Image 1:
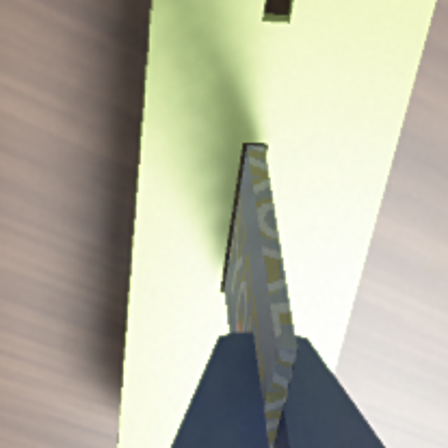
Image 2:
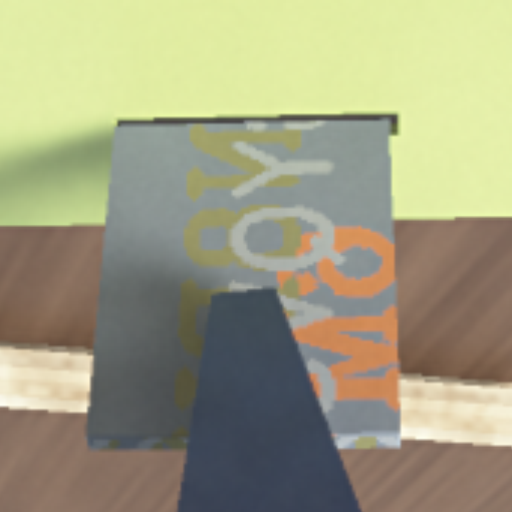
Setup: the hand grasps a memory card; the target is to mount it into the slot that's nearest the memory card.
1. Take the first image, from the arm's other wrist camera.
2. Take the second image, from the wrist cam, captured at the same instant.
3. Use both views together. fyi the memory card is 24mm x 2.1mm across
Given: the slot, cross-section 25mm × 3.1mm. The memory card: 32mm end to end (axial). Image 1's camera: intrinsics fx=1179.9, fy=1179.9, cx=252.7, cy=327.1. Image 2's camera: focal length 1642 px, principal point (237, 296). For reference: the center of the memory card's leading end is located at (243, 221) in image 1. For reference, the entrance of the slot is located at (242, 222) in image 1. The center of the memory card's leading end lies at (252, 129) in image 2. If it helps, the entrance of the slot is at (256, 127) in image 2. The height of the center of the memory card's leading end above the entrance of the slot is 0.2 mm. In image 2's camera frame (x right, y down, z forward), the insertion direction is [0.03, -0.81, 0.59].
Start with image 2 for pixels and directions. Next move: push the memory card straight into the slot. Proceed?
Yes. It's lined up and straight, so slide it straight in.
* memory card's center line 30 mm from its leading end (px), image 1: (268, 411)
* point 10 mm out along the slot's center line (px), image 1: (250, 279)
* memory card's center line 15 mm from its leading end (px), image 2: (248, 265)
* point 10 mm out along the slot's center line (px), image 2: (253, 216)
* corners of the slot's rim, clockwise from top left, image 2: (112, 119), (399, 112), (398, 135), (117, 142)
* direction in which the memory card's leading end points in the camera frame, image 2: [0.03, -0.81, 0.59]
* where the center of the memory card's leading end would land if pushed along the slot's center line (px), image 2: (252, 127)
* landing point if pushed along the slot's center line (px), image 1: (243, 220)
